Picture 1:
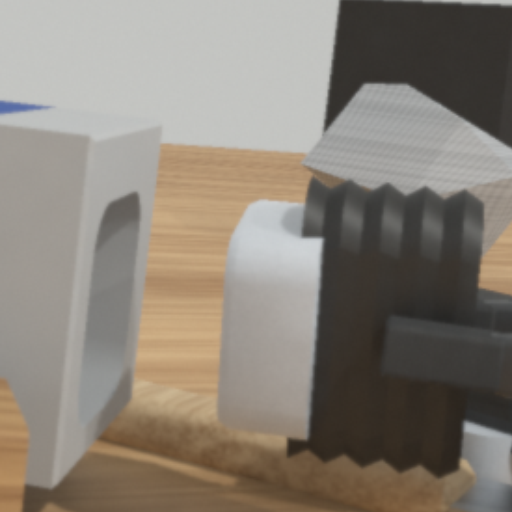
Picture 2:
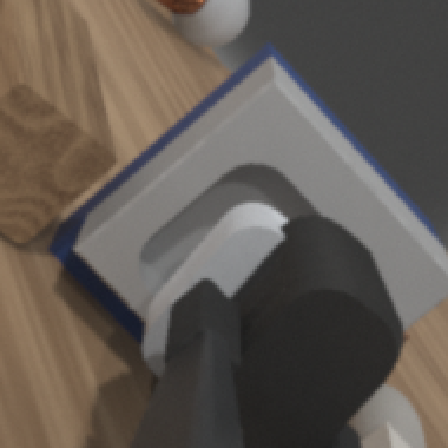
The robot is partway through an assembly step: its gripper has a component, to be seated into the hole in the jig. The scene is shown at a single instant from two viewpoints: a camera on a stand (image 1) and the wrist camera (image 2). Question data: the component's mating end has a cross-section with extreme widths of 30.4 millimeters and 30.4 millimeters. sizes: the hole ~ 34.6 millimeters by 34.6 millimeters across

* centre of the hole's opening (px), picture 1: [111, 304]
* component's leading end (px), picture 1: [235, 309]
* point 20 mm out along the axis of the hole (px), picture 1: [236, 324]
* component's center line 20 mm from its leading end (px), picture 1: [367, 325]
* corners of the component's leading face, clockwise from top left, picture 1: [253, 196], [243, 364], [215, 433], [226, 245]
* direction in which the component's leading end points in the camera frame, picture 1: [-0.96, -0.09, 0.26]
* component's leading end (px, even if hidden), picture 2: [259, 306]
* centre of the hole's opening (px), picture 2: [249, 269]
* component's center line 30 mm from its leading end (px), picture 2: [269, 396]
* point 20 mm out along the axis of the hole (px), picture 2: [251, 318]
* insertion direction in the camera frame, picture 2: [0.04, -0.21, 0.98]
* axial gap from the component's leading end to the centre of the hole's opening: 19.5 mm
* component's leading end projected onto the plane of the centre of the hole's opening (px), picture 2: [257, 260]
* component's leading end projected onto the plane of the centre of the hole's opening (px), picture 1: [112, 291]

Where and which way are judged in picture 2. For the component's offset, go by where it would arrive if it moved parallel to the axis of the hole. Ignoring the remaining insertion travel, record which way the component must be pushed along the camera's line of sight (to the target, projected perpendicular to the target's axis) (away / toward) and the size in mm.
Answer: Away, 1.8 mm

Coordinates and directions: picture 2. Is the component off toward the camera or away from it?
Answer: toward

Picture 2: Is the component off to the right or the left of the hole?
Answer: It's off to the right.

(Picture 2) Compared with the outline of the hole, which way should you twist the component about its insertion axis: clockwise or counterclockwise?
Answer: Twist it clockwise.

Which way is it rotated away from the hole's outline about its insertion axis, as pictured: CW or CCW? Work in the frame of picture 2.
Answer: CCW

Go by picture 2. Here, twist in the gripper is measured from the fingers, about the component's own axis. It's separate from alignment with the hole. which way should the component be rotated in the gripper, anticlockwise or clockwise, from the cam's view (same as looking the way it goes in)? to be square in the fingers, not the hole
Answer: clockwise

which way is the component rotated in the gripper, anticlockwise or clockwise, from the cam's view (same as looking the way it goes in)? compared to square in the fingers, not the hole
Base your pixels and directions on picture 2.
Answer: anticlockwise
